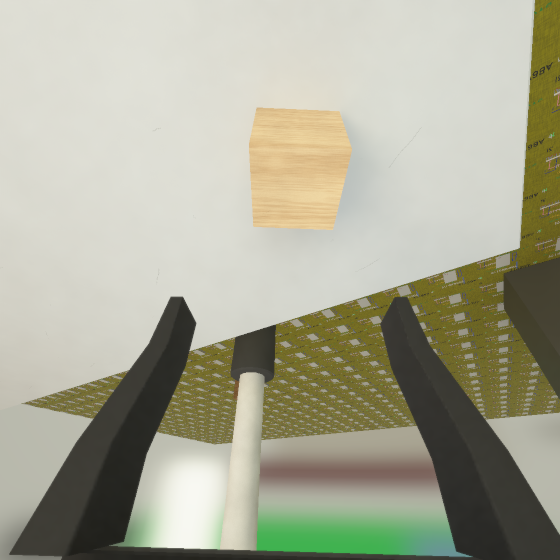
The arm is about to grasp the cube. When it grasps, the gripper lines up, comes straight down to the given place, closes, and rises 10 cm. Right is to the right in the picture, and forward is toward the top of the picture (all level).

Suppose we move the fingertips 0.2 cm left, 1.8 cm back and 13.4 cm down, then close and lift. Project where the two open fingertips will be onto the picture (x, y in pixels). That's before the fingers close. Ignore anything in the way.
[234, 177] and [336, 176]

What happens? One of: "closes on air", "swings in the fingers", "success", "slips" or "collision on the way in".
success

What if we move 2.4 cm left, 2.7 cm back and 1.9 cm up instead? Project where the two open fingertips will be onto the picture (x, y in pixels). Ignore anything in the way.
[141, 379] and [322, 382]

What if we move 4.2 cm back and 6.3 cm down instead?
[227, 266] and [345, 266]

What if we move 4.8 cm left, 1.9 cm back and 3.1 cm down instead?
[124, 278] and [270, 279]

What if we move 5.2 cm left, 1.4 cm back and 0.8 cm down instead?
[90, 310] and [258, 311]
